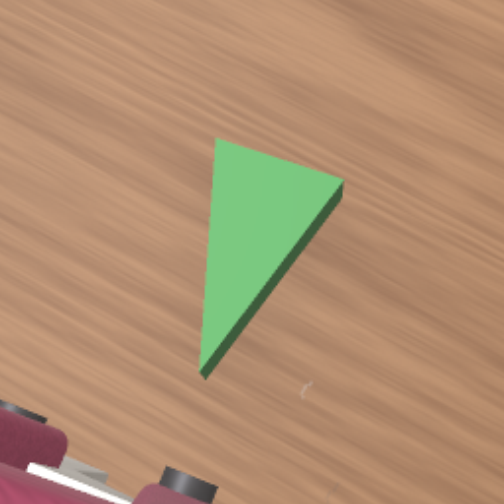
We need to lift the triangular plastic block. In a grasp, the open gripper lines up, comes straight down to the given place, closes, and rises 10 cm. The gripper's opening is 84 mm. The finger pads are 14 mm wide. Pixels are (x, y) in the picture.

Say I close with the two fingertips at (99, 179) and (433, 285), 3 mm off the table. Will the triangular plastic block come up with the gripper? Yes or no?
Yes
